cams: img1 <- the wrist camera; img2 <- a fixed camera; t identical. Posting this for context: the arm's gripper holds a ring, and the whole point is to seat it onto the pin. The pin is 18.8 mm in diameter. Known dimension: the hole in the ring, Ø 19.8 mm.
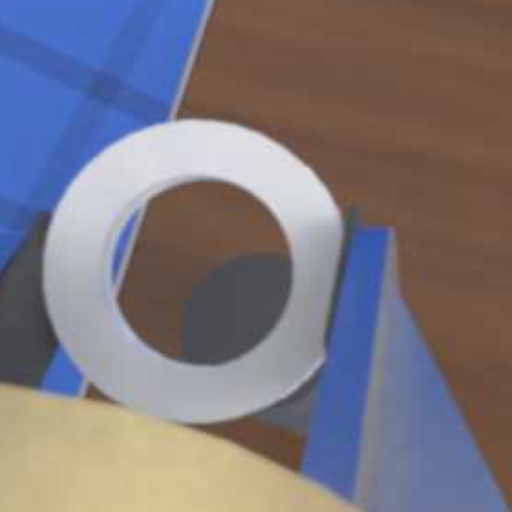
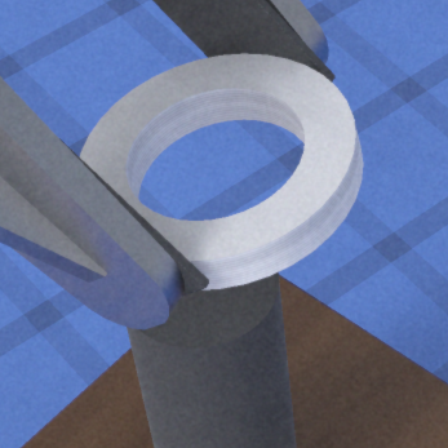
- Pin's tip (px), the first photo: [260, 330]
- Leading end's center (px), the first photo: [205, 273]
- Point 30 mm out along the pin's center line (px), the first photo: [201, 286]
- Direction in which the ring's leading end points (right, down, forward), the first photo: [-0.02, 0.01, 1.00]
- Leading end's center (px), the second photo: [226, 183]
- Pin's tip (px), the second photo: [199, 283]
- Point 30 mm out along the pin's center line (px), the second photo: [170, 105]
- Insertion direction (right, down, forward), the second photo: [-0.01, 0.60, 0.80]
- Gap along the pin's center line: 17 mm
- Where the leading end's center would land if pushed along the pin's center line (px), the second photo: [238, 276]
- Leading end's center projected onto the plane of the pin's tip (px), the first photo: [238, 299]

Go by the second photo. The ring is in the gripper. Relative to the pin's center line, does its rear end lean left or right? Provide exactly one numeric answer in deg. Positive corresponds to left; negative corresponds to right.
8

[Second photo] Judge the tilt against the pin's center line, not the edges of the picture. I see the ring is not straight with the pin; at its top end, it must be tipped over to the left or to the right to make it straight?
It must be tipped to the right.

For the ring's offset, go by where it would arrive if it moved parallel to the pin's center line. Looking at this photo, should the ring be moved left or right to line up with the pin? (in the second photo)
It should be moved left.

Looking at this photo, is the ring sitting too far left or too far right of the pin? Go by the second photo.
It's sitting too far right.

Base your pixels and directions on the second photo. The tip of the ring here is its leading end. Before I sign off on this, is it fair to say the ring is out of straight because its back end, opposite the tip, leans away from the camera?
Yes

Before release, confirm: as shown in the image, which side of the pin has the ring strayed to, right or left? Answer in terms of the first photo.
Left

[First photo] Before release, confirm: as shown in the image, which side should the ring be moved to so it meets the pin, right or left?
Right
